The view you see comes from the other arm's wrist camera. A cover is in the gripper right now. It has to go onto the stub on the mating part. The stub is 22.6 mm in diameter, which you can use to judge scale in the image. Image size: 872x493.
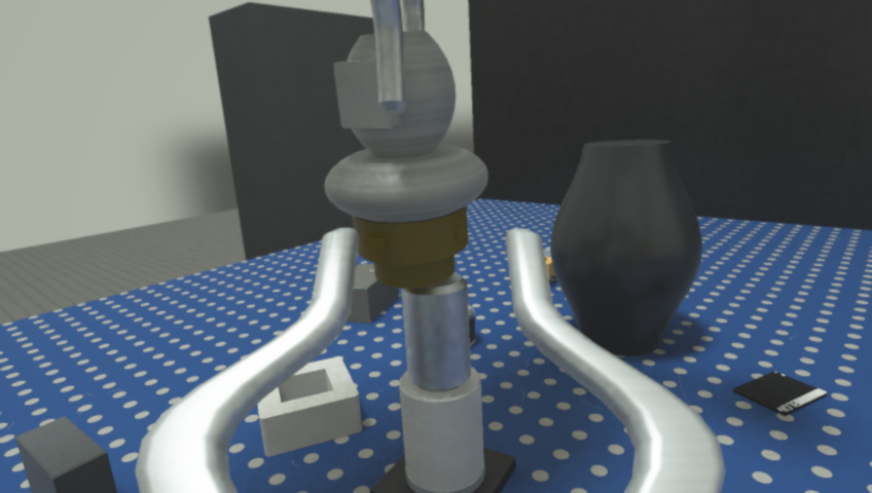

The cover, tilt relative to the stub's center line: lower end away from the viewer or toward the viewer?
away

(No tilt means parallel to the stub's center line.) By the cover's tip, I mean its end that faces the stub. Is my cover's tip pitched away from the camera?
Yes.

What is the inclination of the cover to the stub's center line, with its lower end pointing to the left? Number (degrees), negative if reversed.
-1
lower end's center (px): [415, 271]
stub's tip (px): [433, 278]
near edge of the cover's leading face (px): [415, 288]
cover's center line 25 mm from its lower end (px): [408, 200]
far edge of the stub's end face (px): [432, 270]
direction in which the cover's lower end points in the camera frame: [0.07, 0.93, 0.35]
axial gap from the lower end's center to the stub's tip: 2.6 mm
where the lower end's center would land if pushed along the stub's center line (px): [415, 279]
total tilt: 6 deg
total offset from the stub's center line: 6.2 mm
